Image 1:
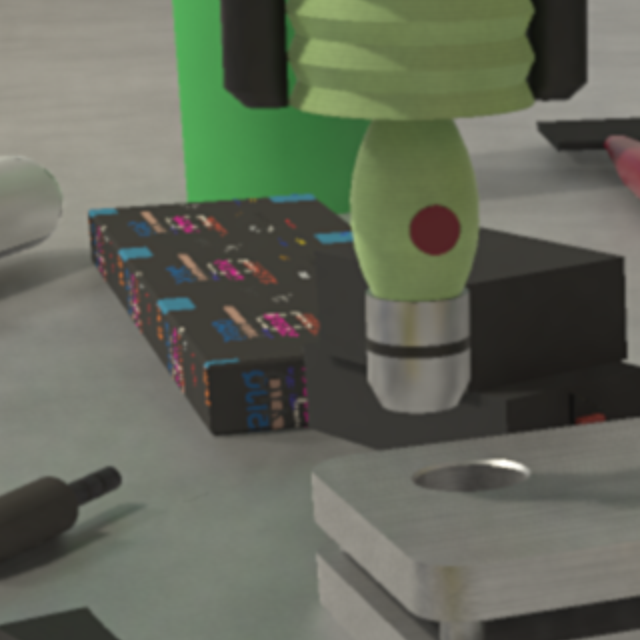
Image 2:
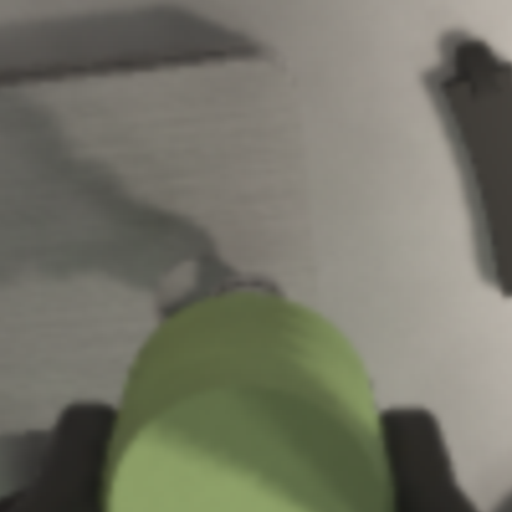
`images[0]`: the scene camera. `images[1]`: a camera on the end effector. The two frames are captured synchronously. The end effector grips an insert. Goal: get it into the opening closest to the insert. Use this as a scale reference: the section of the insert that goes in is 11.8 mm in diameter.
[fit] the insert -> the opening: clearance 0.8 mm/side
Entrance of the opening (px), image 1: [470, 475]
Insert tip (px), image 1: [419, 403]
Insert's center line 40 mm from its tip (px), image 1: [411, 61]
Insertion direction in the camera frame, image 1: [0.00, 0.96, 0.26]
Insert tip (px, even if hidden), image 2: [248, 308]
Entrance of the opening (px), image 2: [202, 305]
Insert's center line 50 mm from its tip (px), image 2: [247, 473]
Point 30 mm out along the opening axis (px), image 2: [199, 390]
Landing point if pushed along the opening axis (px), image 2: [246, 282]
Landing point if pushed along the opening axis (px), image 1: [424, 488]
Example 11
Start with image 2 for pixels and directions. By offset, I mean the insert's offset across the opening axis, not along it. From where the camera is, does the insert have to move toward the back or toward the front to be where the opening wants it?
back
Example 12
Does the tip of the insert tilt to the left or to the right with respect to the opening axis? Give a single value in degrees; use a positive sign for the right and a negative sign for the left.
+1
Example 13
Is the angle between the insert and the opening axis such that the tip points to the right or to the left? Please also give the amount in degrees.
Right, 1 deg
